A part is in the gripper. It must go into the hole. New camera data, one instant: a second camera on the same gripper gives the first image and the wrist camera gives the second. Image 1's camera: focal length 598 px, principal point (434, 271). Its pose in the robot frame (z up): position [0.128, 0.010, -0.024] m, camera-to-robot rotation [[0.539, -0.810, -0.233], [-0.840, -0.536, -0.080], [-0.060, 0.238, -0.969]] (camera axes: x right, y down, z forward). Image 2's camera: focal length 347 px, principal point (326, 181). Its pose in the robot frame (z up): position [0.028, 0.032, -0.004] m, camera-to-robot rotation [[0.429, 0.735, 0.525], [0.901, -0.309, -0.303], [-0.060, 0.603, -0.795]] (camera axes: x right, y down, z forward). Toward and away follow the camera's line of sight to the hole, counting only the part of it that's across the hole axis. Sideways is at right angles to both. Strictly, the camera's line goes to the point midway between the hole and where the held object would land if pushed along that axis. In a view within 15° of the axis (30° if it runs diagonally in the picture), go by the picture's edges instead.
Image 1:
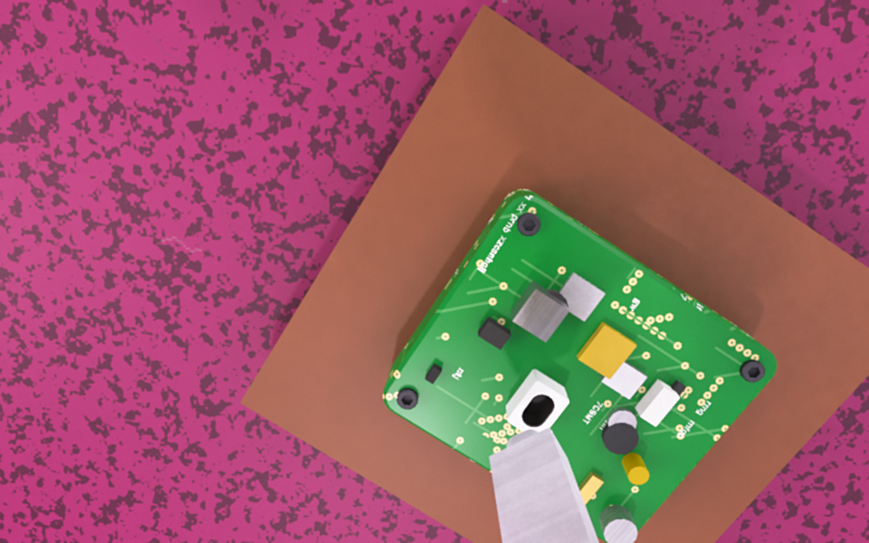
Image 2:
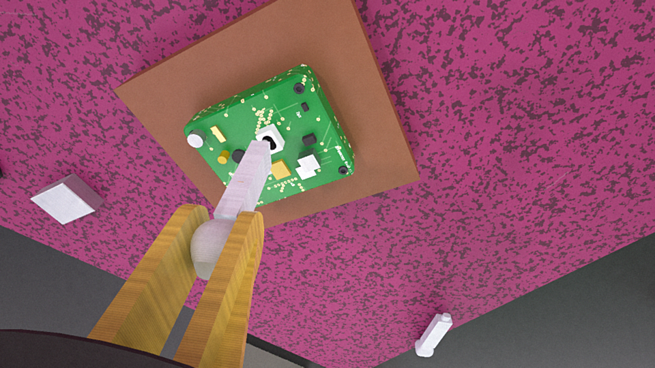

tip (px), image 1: (524, 441)
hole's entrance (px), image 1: (538, 411)
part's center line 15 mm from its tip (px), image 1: (536, 488)
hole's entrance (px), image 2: (269, 143)
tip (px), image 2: (265, 146)
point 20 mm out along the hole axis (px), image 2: (260, 167)
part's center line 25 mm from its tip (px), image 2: (248, 183)
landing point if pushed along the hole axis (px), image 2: (269, 135)
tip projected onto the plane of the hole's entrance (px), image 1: (520, 418)
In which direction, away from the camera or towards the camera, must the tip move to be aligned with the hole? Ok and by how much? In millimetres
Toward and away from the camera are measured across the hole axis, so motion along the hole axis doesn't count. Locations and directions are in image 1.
1 mm towards
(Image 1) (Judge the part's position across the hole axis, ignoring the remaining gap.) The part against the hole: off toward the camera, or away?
away
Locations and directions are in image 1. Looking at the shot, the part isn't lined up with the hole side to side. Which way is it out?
Left
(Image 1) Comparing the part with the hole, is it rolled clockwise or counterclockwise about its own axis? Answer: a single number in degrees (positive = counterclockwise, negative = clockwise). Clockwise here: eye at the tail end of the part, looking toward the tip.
-28
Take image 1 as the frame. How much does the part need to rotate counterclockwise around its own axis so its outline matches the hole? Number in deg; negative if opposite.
28
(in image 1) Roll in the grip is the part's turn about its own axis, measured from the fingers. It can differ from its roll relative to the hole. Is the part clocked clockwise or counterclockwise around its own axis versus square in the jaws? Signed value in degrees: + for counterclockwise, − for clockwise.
0
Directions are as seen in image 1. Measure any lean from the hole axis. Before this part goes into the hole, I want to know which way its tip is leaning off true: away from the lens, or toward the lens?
Toward the lens
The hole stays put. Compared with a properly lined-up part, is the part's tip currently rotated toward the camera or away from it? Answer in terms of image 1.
The tip is rotated 2° toward the camera.
